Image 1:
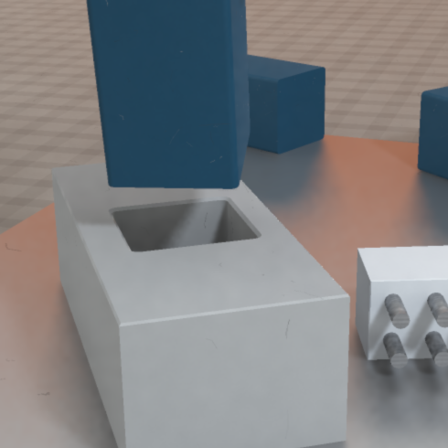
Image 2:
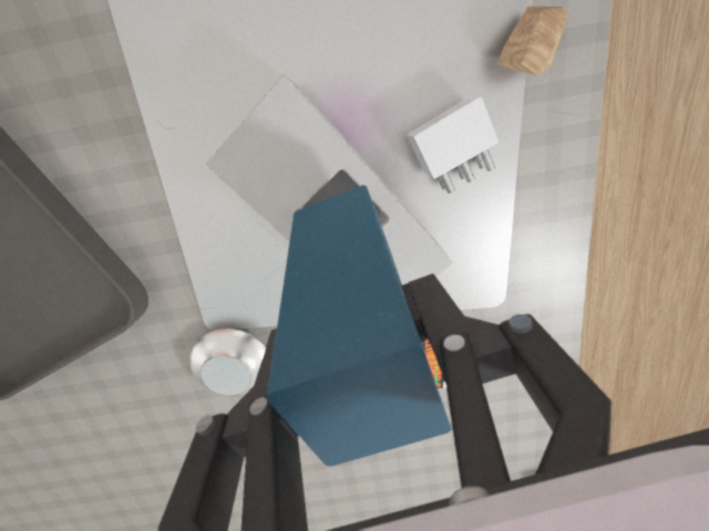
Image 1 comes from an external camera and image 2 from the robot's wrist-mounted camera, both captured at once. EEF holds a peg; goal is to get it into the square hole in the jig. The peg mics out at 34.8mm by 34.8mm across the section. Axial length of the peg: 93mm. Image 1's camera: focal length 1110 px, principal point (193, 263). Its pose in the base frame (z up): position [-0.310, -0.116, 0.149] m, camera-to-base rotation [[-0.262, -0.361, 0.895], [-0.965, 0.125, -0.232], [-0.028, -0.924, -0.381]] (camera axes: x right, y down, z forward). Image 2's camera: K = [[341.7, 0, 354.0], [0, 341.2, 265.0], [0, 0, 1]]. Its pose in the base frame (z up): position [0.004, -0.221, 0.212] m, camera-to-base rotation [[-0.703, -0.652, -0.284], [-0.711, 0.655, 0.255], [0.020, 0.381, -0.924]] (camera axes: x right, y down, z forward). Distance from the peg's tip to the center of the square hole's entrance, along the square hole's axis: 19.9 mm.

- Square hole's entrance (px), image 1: (182, 222)
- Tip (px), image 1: (181, 156)
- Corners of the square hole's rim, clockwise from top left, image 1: (110, 209), (225, 196), (260, 236), (133, 251)
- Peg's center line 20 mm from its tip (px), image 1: (176, 89)
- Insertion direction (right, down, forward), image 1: [0.03, 0.92, 0.38]
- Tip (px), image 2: (343, 231)
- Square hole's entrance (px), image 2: (341, 217)
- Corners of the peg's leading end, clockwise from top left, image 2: (291, 212), (365, 183), (389, 247), (323, 272)
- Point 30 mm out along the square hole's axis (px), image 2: (340, 235)
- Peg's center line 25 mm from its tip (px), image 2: (346, 260)
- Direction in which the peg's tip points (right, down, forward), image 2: [-0.09, -0.55, 0.83]
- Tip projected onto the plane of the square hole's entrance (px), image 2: (343, 219)
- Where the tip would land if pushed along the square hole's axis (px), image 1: (183, 224)
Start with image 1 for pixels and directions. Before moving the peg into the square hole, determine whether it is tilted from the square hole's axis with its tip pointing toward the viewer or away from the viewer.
Away
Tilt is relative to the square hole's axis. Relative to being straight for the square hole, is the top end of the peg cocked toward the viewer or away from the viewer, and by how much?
Toward the viewer, 11°
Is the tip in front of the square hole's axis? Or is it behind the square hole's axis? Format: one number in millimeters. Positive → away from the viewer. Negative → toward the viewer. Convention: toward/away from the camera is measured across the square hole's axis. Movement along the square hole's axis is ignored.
-2
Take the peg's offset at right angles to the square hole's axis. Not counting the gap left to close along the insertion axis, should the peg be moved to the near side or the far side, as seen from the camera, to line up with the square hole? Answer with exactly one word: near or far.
far
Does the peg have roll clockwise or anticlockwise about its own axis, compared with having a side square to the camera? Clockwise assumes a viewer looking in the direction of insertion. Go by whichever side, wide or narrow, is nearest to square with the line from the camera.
Clockwise
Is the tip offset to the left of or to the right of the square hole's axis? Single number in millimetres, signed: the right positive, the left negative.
0
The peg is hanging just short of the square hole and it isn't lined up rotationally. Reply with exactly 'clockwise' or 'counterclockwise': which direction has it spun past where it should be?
clockwise
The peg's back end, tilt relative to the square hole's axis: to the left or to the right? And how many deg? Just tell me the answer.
2 degrees left
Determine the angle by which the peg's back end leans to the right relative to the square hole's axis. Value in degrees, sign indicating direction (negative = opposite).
-2
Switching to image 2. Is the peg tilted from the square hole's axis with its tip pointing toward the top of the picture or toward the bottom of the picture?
Up
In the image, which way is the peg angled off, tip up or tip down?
Tip up
